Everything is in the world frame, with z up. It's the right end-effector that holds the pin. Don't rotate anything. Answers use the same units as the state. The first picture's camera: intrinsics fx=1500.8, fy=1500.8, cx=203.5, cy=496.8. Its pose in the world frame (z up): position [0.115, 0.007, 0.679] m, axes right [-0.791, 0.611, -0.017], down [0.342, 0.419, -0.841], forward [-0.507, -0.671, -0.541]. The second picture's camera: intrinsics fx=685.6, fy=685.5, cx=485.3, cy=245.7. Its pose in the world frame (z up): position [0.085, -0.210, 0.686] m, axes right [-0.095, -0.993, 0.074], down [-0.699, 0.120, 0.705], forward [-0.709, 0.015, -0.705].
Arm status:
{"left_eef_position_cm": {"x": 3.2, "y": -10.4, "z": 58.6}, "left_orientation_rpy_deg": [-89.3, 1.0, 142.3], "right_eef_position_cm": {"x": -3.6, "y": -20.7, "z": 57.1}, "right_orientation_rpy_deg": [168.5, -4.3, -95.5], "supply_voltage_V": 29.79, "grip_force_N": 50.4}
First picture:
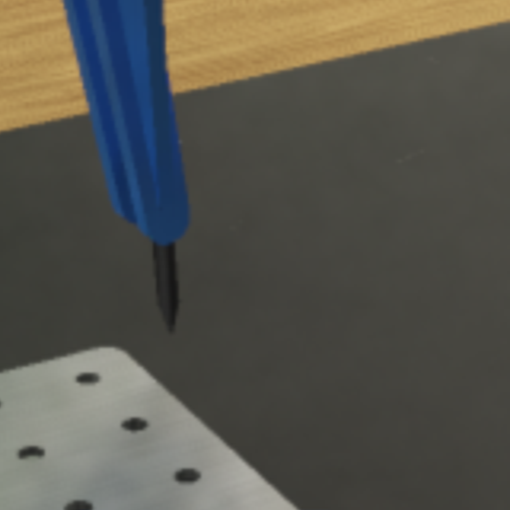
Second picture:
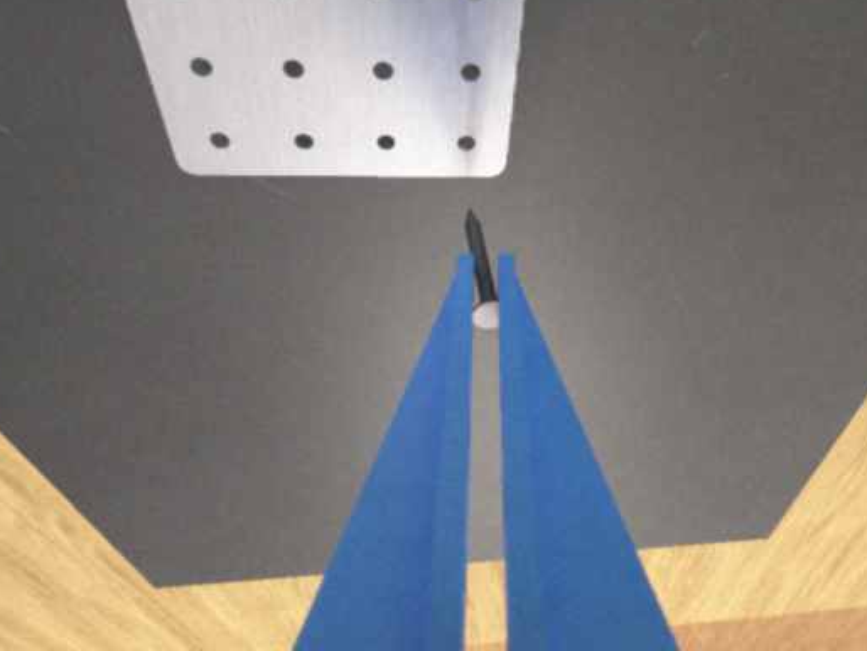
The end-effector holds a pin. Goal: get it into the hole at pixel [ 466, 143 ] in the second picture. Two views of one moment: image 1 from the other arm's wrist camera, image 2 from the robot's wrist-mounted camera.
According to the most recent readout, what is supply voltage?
29.79 V

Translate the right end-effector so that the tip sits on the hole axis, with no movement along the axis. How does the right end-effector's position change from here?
{"x": 1.8, "y": -0.2, "z": 0.0}

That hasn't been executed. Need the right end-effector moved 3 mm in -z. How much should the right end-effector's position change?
{"x": 0.0, "y": 0.0, "z": -0.3}
